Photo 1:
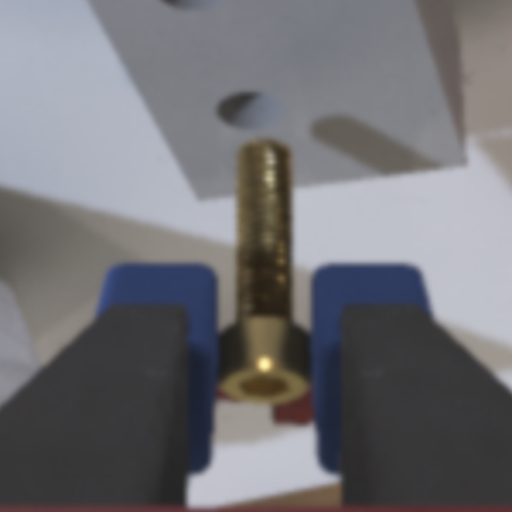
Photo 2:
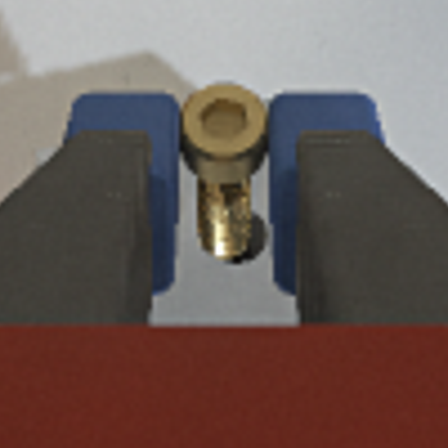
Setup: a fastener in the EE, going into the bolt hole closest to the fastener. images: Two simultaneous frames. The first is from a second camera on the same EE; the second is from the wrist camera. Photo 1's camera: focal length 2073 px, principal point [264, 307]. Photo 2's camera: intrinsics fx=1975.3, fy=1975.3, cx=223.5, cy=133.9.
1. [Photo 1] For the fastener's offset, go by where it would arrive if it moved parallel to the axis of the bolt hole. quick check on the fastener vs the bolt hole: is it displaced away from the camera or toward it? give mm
toward the camera, 3.1 mm
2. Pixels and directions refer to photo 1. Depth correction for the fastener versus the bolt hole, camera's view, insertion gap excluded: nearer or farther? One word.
farther
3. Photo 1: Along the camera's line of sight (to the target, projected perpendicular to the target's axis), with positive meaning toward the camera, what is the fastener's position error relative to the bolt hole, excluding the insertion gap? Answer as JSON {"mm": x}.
{"mm": 3.1}
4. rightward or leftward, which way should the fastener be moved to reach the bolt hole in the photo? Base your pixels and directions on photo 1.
leftward
